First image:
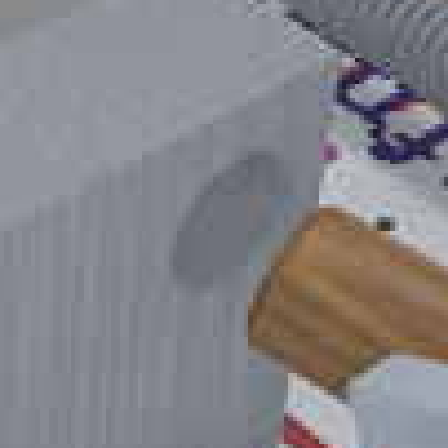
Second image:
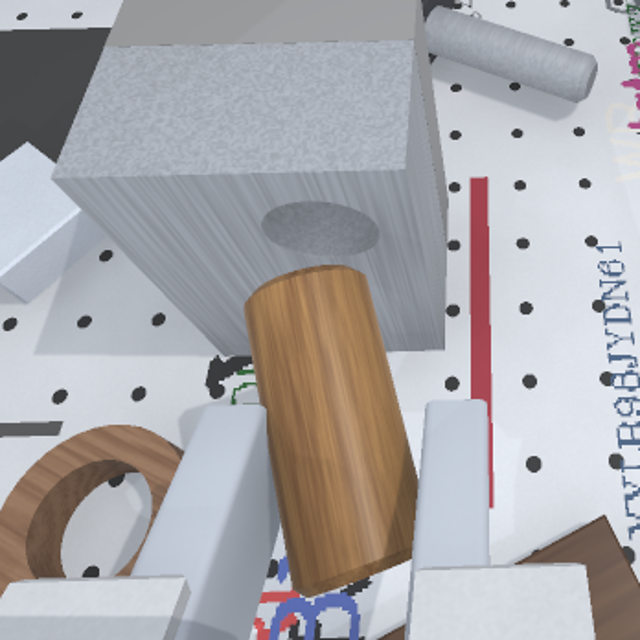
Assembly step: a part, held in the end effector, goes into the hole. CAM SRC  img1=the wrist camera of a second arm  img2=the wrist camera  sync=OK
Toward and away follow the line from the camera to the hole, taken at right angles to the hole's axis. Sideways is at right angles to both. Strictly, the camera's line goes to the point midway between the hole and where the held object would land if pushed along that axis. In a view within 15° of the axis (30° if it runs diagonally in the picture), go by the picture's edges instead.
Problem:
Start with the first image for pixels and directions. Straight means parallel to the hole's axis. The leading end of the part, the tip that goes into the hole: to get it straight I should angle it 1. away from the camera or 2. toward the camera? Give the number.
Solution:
1
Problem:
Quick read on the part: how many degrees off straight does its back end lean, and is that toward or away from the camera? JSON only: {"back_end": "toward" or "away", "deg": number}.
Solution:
{"back_end": "away", "deg": 18}
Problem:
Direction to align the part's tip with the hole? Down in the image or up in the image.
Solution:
Up
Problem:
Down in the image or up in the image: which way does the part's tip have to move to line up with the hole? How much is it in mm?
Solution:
Up, 1.1 mm
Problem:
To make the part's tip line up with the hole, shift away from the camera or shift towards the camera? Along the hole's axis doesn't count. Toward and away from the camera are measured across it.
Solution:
Away
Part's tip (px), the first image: (282, 269)
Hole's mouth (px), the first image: (231, 221)
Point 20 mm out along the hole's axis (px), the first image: (346, 306)
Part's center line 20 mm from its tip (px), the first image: (423, 352)
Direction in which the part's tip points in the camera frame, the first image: [-0.83, -0.49, 0.26]
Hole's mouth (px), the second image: (321, 231)
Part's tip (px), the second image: (305, 285)
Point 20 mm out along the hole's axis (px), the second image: (306, 339)
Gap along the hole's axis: 10.5 mm
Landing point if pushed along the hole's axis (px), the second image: (313, 231)
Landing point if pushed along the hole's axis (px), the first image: (223, 226)
